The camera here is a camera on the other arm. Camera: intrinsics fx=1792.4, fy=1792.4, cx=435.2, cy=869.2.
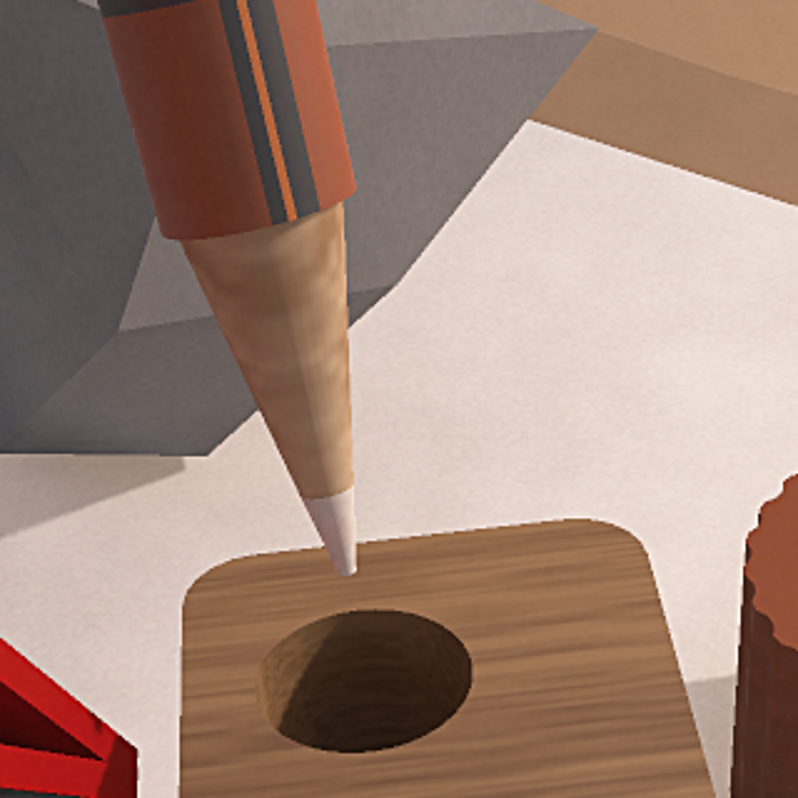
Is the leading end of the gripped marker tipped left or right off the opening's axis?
Right
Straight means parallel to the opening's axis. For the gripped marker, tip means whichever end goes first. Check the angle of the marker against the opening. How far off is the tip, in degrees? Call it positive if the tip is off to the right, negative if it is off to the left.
+6°
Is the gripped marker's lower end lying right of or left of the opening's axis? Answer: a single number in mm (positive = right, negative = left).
-0.1
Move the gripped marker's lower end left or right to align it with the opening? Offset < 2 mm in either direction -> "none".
none
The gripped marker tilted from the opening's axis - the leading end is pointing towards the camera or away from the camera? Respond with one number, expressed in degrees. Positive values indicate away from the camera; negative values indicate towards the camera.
-16
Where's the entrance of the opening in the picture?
(363, 678)
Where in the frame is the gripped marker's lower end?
(347, 572)
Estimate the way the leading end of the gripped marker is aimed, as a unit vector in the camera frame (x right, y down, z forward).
[0.20, 0.84, 0.50]
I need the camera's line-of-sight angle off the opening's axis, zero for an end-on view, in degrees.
50°
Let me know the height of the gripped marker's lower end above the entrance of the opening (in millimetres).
9.3 mm
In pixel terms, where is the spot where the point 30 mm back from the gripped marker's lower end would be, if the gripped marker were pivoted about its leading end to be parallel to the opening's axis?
(289, 148)
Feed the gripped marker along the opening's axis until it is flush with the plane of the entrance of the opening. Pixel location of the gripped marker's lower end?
(361, 674)
